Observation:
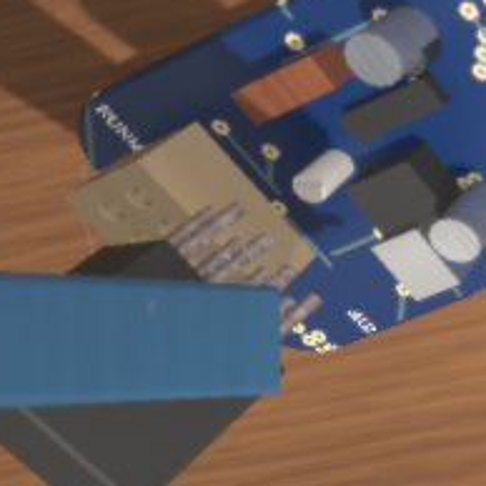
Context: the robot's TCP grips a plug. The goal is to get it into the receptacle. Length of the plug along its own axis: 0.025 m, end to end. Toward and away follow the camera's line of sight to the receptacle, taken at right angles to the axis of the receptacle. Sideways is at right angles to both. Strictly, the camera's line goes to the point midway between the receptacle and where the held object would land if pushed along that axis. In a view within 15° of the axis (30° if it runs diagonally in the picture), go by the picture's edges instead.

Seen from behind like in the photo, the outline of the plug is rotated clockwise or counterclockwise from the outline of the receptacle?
clockwise

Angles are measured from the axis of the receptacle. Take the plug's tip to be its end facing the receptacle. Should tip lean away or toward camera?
away

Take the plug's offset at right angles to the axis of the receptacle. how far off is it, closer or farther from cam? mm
closer, 9.1 mm

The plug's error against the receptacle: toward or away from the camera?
Toward

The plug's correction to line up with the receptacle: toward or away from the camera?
Away
